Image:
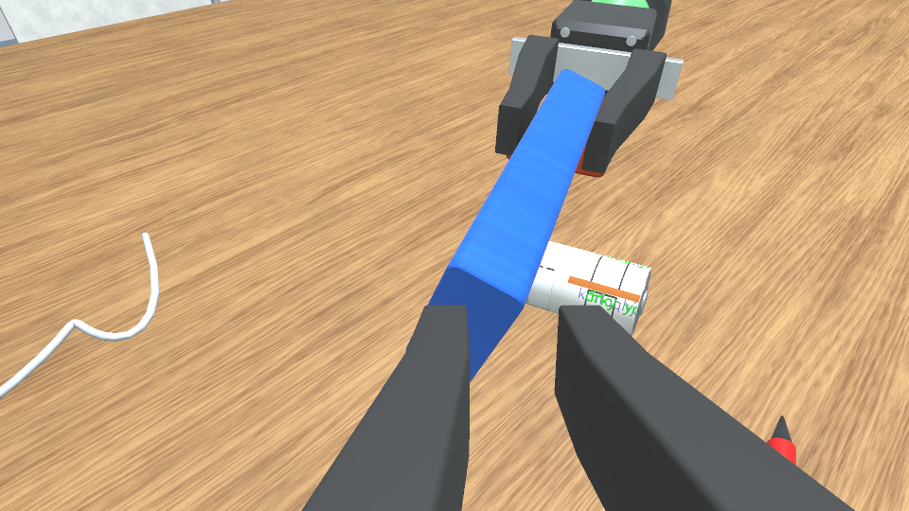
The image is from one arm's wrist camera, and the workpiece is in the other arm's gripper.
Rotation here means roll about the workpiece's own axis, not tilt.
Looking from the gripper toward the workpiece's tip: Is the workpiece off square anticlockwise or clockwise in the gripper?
anticlockwise
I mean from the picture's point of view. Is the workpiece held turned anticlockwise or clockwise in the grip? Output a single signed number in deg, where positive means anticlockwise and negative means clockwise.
-19
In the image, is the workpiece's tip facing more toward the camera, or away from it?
toward
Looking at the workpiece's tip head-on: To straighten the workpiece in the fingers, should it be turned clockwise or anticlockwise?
anticlockwise
